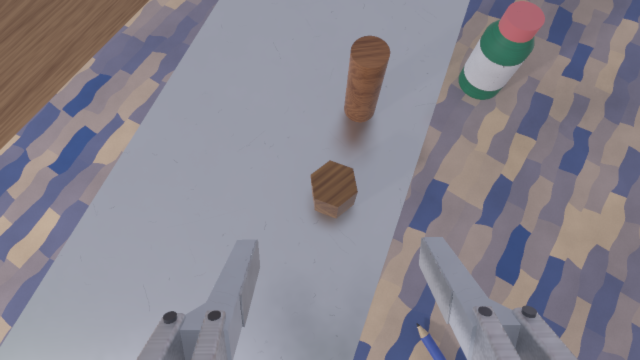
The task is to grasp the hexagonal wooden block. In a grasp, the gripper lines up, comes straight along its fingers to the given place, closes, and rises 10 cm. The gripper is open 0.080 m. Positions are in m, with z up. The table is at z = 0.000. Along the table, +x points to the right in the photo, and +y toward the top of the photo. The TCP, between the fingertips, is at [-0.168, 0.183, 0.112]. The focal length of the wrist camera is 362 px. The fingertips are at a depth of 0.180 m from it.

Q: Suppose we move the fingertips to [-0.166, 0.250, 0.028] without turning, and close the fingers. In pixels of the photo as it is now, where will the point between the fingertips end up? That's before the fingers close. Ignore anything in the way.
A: [335, 181]

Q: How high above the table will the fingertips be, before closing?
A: 0.028 m

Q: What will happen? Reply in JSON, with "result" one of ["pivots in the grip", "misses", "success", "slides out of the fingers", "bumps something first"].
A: {"result": "success"}

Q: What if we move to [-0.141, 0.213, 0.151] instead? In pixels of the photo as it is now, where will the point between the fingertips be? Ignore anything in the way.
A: [407, 165]

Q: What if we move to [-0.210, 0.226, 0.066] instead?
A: [272, 197]

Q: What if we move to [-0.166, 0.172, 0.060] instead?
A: [338, 282]
